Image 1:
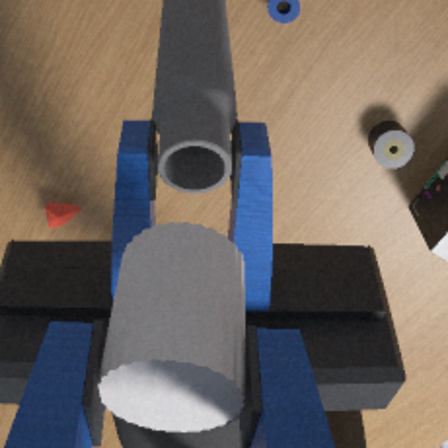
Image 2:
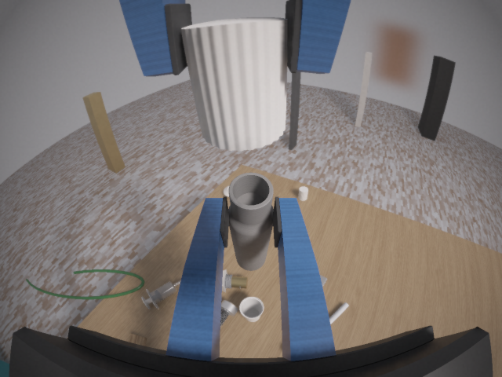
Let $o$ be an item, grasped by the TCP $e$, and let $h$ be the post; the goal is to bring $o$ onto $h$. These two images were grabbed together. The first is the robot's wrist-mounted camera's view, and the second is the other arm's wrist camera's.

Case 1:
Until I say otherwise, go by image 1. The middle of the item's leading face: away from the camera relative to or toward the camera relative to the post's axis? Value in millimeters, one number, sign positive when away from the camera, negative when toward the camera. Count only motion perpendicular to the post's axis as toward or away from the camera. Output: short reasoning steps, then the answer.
Image 1: leading end at (183, 267), post at (194, 168)
Image 2: leading end at (243, 125), post at (251, 189)
Let g be the gap along the axis, d the offset away from image 1's camera, and s the offset to the right in image 1
s ≈ -2.1 mm
In image 1 it looks 18.4 mm out along the axis: 0.69 g + 0.72 d + 0.01 s = 18.4
In image 2 it looks 17.5 mm out along the axis: 0.57 g - 0.82 d = 17.5
Solving: g = 28.4 mm, d = -1.6 mm
Answer: -1.6

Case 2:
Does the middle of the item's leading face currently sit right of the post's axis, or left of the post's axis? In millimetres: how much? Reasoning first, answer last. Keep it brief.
Leading end at (183, 267), post at (194, 168)
Gap along the axis ≈ 28.4 mm
Pushed straight on, it lands at (185, 163)
Its miss has a component of 9.6 px left
Scale that way ≈ 4.51 px/mm
Offset = 9.6 / 4.51 = 2.1 mm
Answer: 2.1 mm left

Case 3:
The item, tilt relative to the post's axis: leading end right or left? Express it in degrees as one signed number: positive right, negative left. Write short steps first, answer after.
Leading end at (183, 267)
20 mm back along its center line: (174, 356)
If it were straight, that would be at (181, 364)
The difference has a component of 6.5 px left
At about 6.01 px/mm, that's 6.5 / 6.01 = 1.1 mm
Its back end leans asin(1.1 / 20) = 3° that way, so its leading end points right
Answer: 3

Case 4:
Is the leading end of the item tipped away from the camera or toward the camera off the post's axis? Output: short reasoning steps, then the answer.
Leading end at (183, 267)
20 mm back along its center line: (174, 356)
If it were straight, that would be at (181, 364)
The difference has a component of 6.6 px toward the camera
At about 2.62 px/mm, that's 6.6 / 2.62 = 2.5 mm
Its back end leans asin(2.5 / 20) = 7° that way, so its leading end points away from the camera
Answer: away

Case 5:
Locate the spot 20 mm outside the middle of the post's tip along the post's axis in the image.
(194, 238)

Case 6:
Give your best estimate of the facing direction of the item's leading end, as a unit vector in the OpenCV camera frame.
[0.08, -0.76, 0.65]

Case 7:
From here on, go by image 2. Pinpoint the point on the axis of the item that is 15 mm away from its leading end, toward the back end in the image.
(238, 73)

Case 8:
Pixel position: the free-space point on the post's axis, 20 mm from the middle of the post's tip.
(251, 150)

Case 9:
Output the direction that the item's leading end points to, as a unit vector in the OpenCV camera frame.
[0.05, 0.67, 0.74]

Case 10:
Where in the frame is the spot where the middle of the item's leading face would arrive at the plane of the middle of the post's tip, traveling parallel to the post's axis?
(245, 185)

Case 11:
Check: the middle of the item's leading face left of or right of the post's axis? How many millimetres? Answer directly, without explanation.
2.1 mm left

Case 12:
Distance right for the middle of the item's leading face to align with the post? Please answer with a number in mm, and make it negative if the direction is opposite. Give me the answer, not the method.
2.1
